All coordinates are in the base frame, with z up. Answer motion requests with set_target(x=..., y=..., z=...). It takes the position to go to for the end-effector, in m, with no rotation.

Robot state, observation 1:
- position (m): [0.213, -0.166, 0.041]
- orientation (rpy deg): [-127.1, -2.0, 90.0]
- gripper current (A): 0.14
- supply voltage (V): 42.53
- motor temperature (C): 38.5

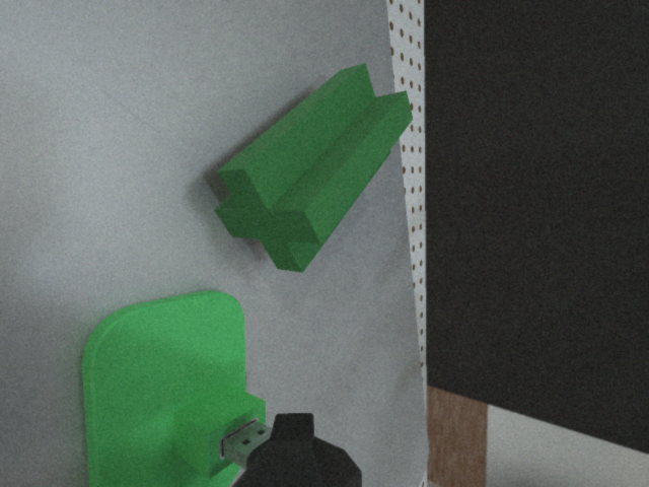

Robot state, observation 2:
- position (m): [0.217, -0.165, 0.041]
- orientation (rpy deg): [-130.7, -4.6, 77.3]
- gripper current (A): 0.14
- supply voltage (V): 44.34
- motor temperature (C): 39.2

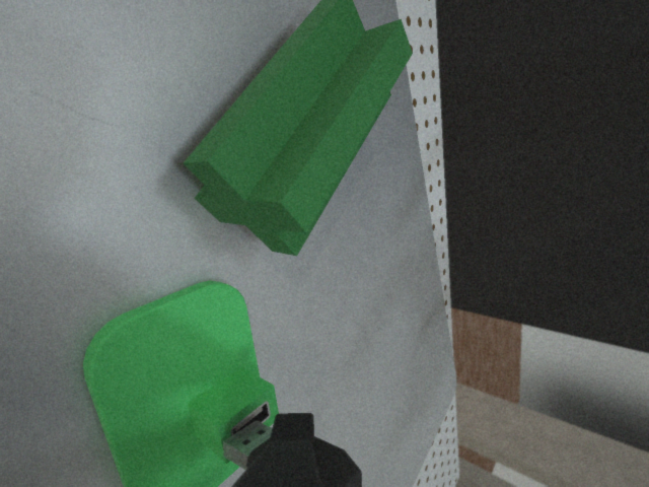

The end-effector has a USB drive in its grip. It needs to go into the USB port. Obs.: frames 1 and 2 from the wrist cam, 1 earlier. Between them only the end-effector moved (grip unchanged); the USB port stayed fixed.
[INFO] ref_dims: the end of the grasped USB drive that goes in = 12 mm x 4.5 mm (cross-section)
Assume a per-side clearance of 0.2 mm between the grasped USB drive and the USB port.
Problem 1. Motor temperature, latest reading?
39.2 C
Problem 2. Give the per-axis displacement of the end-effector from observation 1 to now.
[0.004, 0.001, 0.000]
